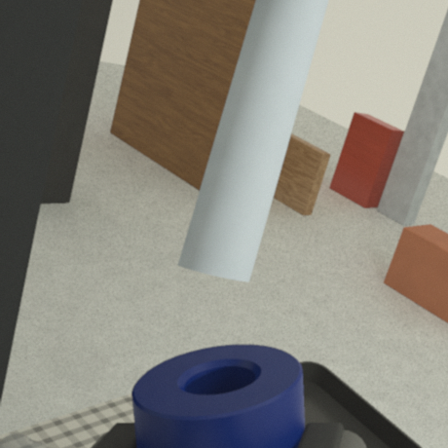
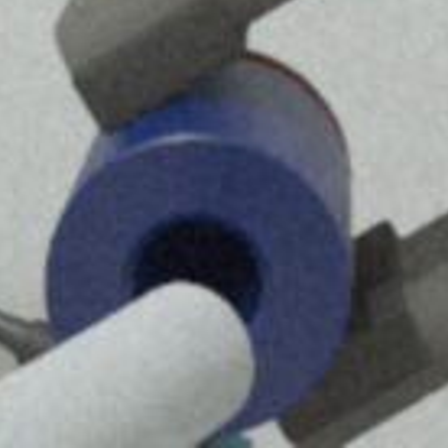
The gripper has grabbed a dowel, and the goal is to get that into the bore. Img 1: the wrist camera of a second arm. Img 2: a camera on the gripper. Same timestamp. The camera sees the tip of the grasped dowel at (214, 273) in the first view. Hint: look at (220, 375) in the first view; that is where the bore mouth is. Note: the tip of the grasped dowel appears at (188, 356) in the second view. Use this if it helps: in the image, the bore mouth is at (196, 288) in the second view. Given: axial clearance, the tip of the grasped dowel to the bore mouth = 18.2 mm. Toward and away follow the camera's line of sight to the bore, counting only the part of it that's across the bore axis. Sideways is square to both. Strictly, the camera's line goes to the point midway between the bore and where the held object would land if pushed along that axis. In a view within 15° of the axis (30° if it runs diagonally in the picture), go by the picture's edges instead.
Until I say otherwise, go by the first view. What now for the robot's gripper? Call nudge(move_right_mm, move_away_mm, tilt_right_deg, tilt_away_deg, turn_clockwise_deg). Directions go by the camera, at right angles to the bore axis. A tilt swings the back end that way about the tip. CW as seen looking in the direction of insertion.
nudge(-0.2, 1.4, -19, -12, 0)
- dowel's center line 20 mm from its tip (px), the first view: (248, 153)
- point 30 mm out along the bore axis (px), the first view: (207, 198)
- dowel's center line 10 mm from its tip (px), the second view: (126, 397)
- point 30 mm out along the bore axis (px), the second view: (165, 437)
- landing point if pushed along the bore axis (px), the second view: (204, 274)
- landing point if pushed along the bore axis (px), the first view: (221, 379)
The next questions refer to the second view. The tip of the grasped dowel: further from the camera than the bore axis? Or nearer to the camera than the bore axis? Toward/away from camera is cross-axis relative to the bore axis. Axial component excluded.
nearer
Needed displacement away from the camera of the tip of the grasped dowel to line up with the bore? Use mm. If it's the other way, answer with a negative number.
1.3
